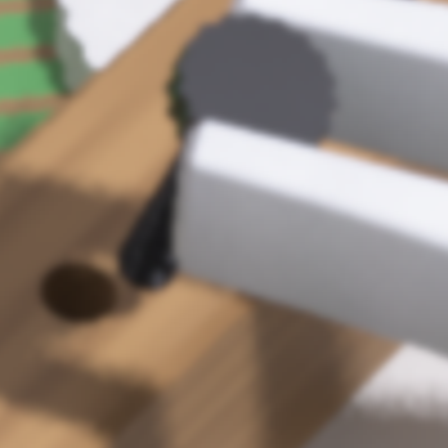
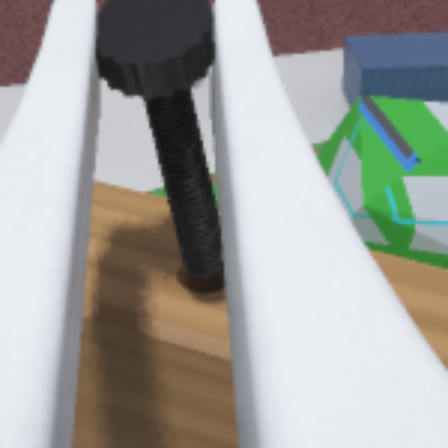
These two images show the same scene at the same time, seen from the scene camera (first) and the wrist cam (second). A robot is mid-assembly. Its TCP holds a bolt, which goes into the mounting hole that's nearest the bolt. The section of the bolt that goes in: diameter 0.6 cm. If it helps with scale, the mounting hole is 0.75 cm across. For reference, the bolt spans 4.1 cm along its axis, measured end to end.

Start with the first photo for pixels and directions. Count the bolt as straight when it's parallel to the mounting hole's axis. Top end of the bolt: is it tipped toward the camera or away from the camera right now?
toward
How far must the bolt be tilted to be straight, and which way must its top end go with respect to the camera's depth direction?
12.8 degrees, top end away from the camera
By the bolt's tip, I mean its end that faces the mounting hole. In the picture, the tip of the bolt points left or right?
left
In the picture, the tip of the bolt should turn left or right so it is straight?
right
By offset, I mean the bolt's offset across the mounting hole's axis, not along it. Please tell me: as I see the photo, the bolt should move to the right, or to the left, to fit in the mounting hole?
To the left
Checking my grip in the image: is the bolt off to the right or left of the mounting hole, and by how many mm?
Right, 6.0 mm
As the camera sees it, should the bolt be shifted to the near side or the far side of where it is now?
the far side
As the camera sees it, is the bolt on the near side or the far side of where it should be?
the near side
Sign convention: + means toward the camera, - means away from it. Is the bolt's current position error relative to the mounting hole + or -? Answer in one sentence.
The error is +.
